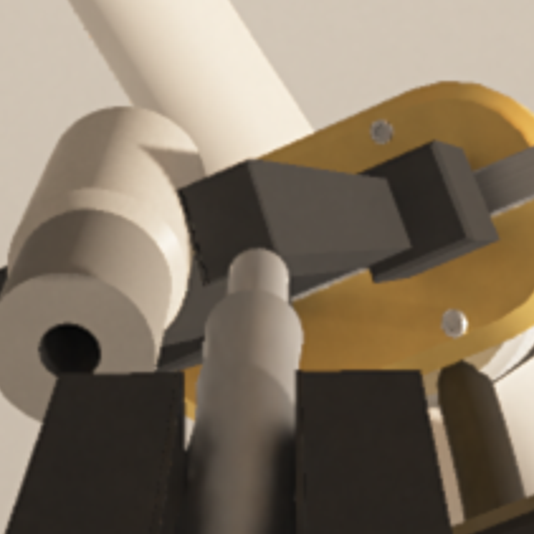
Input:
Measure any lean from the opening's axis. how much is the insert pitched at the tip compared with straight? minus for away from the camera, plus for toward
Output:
-6°

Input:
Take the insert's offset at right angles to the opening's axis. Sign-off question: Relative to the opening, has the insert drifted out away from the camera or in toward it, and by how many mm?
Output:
In toward the camera, 18.0 mm

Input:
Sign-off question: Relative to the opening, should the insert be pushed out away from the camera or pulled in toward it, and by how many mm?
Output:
Out away from the camera, 18.0 mm

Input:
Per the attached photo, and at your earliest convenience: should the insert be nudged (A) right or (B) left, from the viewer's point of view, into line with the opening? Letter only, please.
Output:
B

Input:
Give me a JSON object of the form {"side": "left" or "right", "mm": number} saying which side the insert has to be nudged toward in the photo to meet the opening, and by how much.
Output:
{"side": "left", "mm": 18.3}

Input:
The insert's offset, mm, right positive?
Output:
18.3 mm
